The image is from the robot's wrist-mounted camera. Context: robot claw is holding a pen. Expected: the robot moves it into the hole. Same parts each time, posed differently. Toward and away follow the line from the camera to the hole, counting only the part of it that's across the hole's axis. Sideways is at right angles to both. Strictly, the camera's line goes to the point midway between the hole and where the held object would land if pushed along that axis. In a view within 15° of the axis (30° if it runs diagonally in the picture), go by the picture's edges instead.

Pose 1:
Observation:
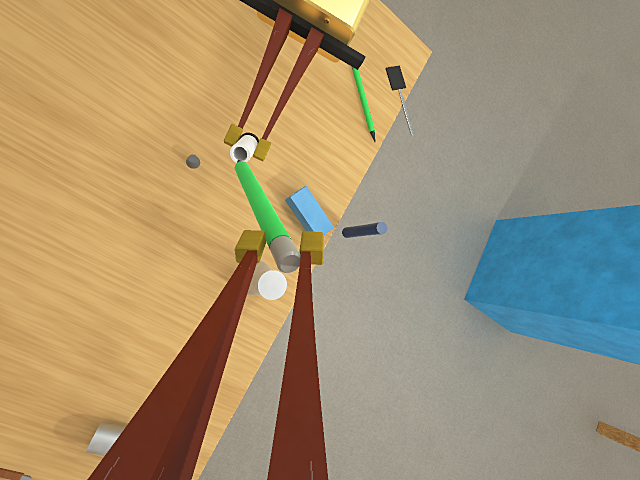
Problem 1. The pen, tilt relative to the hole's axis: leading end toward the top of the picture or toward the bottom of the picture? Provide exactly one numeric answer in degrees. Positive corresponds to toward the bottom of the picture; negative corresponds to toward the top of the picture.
-0.6
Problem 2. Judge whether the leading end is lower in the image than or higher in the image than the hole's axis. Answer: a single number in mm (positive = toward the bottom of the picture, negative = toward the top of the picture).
3.3
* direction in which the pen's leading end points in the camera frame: [-0.36, -0.46, 0.81]
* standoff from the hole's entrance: 5.1 mm

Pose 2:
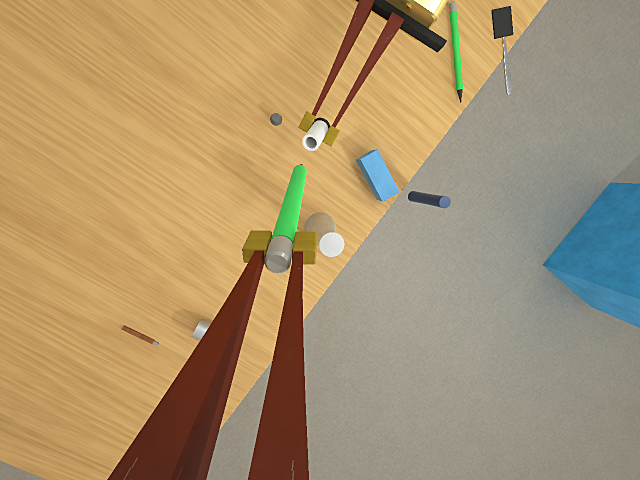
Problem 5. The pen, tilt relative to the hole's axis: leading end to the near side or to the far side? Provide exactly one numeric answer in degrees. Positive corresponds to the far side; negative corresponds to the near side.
20.9
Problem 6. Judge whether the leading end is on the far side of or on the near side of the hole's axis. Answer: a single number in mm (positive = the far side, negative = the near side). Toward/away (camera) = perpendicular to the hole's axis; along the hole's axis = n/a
-2.8
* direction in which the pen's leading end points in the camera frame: [0.01, -0.46, 0.89]
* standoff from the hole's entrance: 36.4 mm

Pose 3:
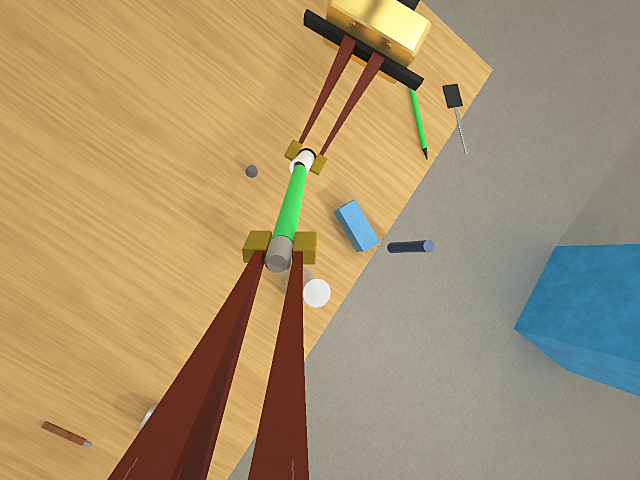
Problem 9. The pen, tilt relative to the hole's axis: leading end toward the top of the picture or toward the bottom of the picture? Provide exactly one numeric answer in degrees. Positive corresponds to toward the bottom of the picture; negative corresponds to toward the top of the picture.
-0.1
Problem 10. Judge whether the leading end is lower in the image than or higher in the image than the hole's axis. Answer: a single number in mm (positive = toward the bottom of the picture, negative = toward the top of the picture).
-5.8
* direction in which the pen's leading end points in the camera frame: [0.01, -0.46, 0.89]
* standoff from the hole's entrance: 9.6 mm

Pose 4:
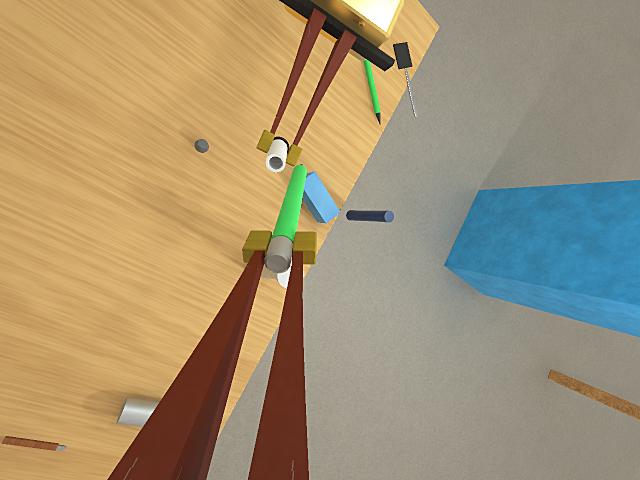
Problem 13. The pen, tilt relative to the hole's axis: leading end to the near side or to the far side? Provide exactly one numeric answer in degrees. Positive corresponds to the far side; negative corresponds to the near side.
8.9
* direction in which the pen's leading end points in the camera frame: [0.01, -0.46, 0.89]
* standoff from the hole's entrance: 0.2 mm

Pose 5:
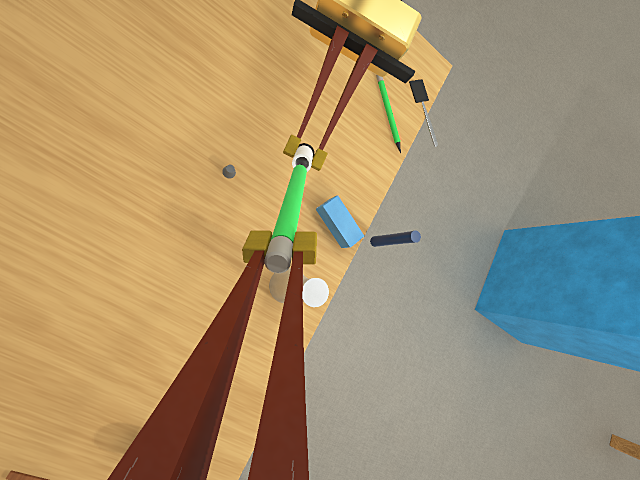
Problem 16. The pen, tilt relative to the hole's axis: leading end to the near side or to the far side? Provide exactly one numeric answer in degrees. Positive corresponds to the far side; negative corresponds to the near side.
0.0
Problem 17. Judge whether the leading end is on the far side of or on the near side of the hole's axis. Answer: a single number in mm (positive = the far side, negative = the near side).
0.0
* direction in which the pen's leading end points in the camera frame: [0.01, -0.46, 0.89]
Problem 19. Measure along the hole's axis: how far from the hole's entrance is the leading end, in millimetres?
Unclear at this size: probably 0 to 12 mm. A closer look would settle it.

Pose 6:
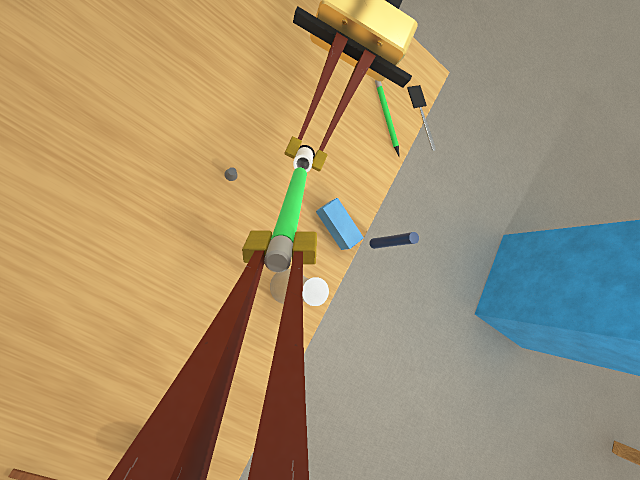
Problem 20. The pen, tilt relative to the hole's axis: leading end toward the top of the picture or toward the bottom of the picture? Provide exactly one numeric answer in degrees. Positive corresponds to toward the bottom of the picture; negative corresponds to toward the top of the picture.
0.0
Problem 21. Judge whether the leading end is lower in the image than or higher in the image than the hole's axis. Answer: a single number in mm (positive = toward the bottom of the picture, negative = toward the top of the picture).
0.0
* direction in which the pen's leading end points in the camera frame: [0.01, -0.44, 0.90]
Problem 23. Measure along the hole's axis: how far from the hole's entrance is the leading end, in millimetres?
Unclear from nearly end-on: probably 0 to 20 mm. A look from the side would help.

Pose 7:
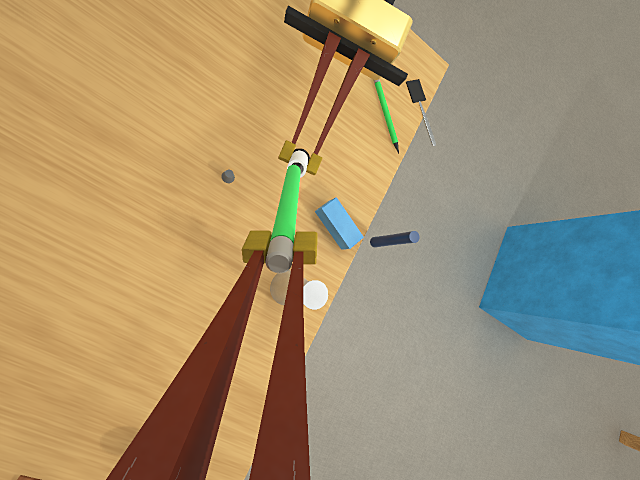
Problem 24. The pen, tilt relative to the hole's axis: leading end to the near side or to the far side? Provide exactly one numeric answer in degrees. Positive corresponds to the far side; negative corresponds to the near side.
0.8
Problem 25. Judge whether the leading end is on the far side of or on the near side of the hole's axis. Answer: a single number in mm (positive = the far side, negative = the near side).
-4.0
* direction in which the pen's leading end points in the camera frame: [-0.03, -0.46, 0.89]
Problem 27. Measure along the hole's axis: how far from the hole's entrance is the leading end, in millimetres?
Unclear at this size: probably 0 to 14 mm. A closer look would settle it.
